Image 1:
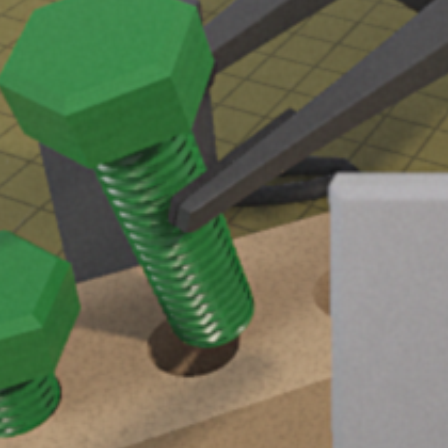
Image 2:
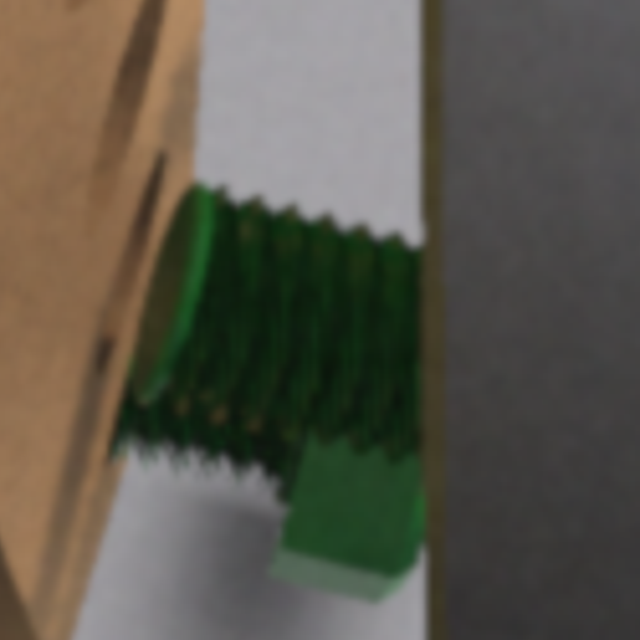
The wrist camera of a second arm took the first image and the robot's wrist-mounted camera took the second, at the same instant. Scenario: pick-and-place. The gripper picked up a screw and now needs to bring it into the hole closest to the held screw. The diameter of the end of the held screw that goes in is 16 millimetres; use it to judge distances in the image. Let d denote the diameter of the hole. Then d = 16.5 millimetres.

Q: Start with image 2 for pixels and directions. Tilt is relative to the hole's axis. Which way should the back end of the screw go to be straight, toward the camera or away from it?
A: Toward the camera, by 13°.

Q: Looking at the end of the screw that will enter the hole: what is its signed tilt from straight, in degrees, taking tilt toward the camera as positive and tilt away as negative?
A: 13°

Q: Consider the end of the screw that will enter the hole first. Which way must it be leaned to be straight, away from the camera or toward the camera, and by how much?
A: Away from the camera, 13°

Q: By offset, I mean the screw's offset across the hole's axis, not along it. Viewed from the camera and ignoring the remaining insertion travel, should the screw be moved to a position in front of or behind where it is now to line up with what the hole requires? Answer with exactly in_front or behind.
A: behind

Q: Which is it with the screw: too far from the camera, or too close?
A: Too close to the camera, 5 mm.

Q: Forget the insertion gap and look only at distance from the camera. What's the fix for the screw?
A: Move it away from the camera.

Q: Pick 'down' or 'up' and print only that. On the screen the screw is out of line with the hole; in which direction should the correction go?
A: up

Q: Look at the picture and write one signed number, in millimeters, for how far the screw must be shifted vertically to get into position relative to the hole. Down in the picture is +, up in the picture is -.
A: -1 mm
